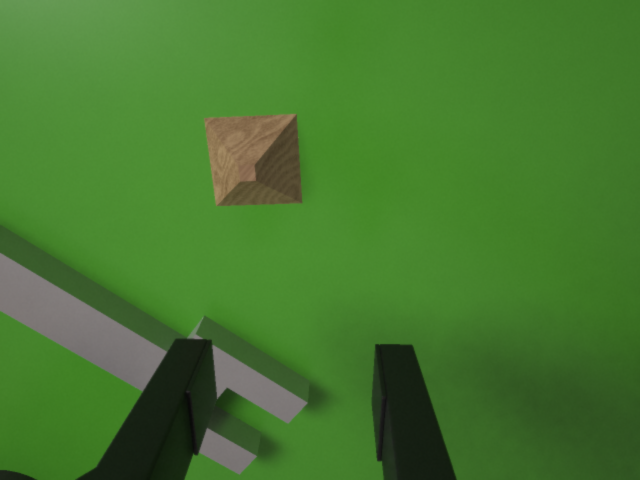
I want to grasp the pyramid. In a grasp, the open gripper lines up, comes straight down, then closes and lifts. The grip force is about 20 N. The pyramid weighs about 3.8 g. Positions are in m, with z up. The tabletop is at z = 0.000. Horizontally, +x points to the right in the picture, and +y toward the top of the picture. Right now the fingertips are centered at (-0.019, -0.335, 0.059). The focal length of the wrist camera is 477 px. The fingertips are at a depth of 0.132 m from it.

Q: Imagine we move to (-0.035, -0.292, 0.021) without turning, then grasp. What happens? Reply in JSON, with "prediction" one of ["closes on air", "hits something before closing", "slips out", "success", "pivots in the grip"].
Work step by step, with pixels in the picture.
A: Open fingertips: (180, 182) and (319, 184)
Their height above the table: 0.021 m
Way in: clear.
Between the pads: nothing. They close 0.006 m short of it.
Answer: {"prediction": "closes on air"}

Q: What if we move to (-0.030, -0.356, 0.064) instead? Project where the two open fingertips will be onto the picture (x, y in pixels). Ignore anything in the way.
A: (178, 442) and (332, 447)

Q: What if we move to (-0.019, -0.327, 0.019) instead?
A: (239, 278) and (366, 281)

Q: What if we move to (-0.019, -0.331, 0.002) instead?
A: (248, 266) and (363, 269)

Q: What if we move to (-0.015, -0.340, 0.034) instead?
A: (245, 333) and (379, 337)
